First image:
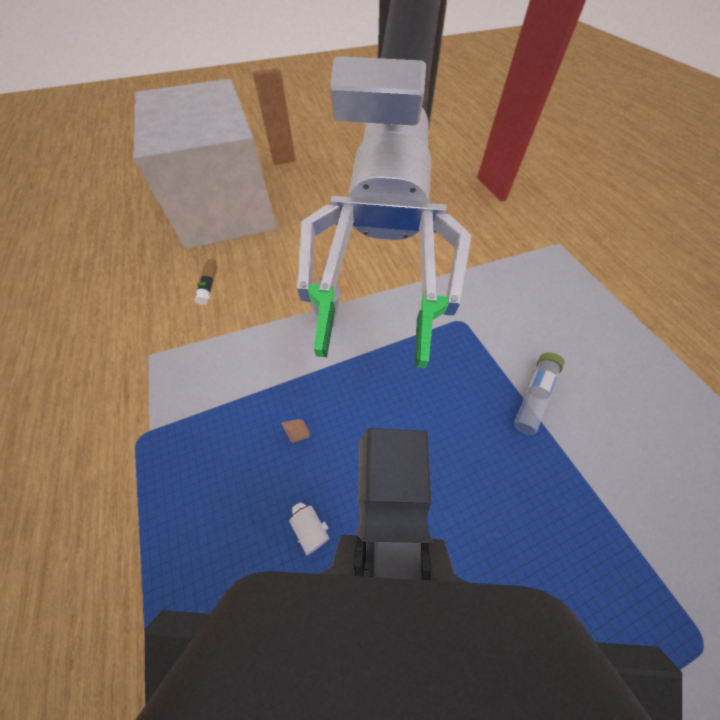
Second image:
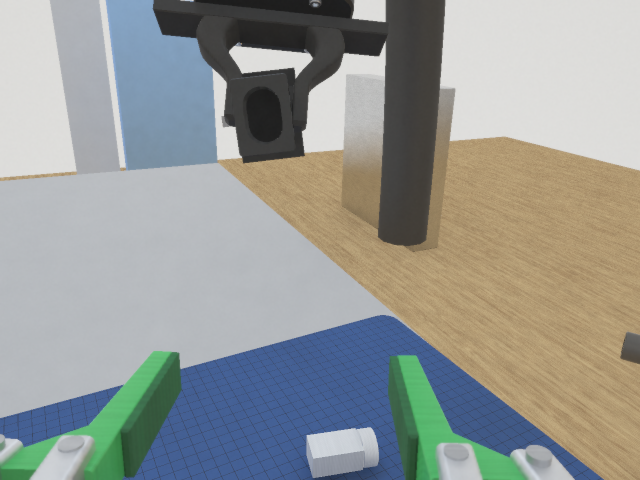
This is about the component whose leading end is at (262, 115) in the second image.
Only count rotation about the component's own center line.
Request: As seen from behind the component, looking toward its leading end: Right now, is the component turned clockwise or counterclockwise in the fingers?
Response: clockwise
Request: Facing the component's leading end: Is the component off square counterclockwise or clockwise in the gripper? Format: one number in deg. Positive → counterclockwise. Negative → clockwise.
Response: 11
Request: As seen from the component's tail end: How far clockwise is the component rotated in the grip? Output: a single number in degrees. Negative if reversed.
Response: 11
